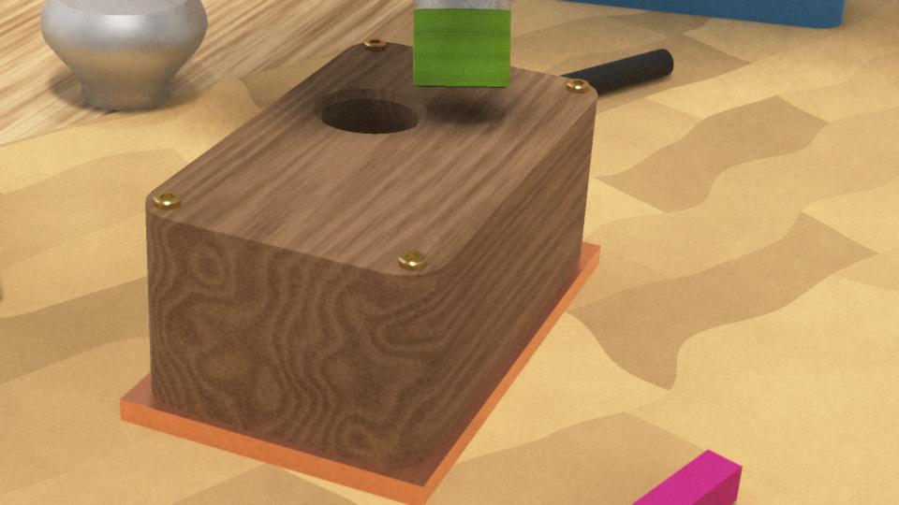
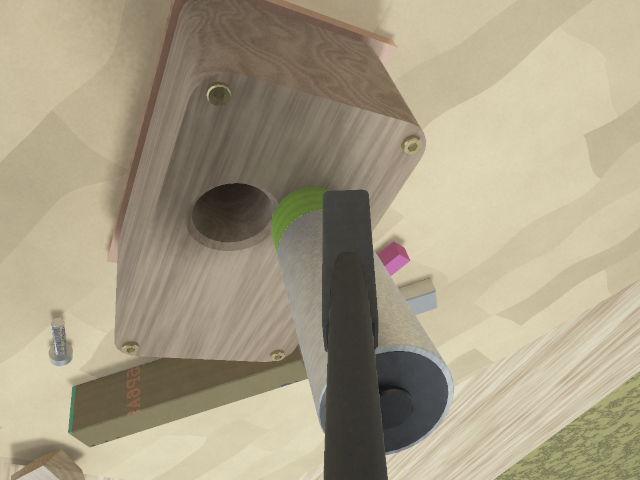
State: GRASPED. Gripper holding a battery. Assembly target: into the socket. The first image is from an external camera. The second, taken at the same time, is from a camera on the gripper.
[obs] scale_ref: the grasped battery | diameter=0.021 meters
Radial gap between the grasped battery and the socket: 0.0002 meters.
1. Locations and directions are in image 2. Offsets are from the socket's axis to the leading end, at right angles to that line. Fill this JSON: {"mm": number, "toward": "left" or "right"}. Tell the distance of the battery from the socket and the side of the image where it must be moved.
{"mm": 19.3, "toward": "left"}
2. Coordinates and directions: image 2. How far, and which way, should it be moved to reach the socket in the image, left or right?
19.3 mm left
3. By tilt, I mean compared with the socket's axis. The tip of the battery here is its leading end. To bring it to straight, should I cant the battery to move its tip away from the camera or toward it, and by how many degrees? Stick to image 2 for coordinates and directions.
Tip toward the camera, 22°
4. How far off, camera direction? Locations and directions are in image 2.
2.2 mm too far from the camera.
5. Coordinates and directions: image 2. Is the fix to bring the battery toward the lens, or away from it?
Toward the lens, 2.2 mm.
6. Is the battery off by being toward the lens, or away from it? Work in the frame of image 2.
Away from the lens, 2.2 mm.
